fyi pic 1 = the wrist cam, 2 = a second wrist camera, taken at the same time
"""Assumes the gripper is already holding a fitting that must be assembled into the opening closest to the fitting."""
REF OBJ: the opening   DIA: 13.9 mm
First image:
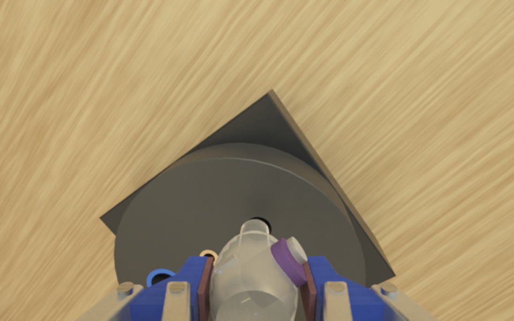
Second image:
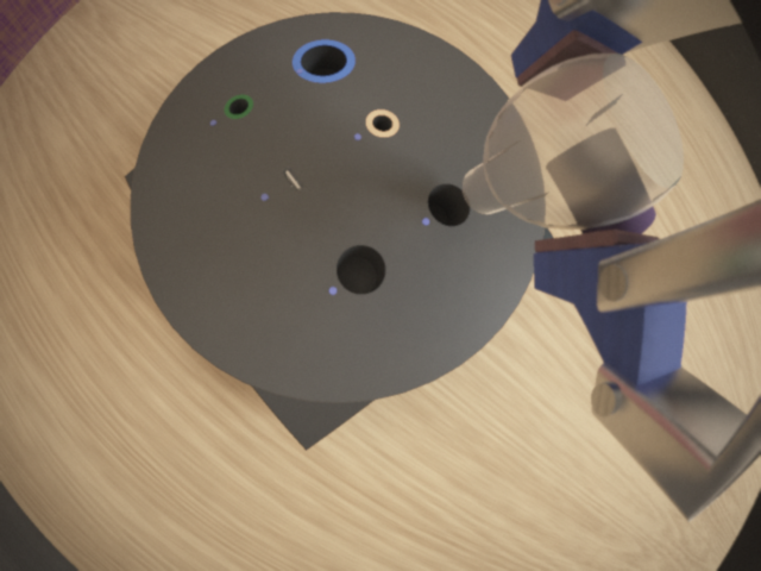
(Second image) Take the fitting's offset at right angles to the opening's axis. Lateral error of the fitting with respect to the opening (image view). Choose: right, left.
Right
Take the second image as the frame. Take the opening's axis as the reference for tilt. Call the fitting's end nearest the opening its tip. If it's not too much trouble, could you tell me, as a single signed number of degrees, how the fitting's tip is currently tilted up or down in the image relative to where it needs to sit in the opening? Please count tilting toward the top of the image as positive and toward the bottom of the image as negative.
+6°
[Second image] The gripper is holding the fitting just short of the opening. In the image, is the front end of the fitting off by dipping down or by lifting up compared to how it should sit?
up
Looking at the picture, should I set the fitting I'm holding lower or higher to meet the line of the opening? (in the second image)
lower
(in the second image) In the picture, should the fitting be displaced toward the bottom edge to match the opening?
Yes
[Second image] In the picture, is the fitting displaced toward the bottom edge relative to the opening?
No
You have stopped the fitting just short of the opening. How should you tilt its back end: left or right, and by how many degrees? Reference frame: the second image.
Left, 3°
